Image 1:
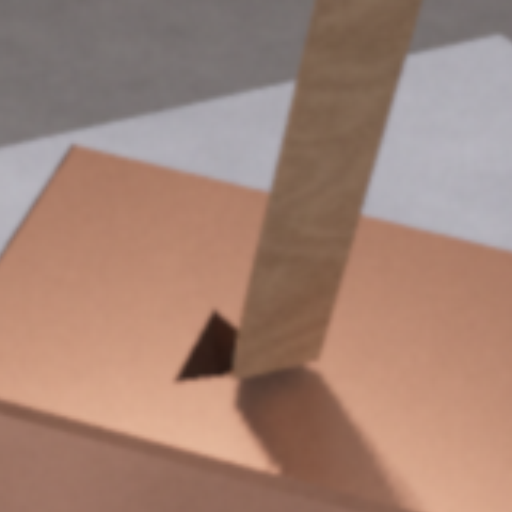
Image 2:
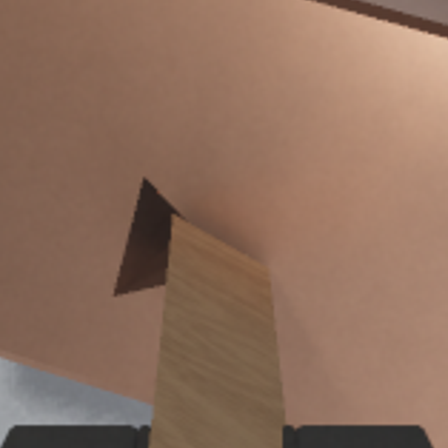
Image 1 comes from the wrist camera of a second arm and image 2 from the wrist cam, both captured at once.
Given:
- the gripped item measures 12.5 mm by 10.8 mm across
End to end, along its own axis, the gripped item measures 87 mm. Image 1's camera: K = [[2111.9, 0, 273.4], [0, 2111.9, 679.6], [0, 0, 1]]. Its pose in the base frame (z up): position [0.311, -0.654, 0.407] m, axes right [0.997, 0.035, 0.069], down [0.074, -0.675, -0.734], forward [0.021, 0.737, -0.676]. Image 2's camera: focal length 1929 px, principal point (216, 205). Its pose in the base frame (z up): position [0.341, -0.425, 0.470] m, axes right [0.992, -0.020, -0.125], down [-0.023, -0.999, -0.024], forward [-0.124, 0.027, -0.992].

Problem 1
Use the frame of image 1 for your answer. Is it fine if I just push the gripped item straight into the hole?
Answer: Not yet. Tilt the gripped item's back end 10° left and 4° farther from the camera, pivoting on its tip. Twist it 15° clockwise, as seen from its back end. Move the gripped item 5 mm left and 2 mm farther from the camera. Then slide it straight in.
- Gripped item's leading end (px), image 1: (264, 349)
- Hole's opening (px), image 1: (223, 353)
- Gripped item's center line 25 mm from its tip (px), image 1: (300, 208)
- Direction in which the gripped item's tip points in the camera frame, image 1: [-0.17, 0.54, 0.82]
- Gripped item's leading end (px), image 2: (205, 268)
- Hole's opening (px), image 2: (163, 247)
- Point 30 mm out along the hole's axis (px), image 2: (101, 303)
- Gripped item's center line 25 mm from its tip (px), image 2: (203, 328)
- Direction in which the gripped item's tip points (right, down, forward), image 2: [0.00, -0.21, 0.98]
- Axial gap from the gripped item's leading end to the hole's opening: 3 mm
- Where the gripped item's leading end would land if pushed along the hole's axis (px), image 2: (209, 263)
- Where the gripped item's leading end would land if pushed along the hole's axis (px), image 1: (264, 365)
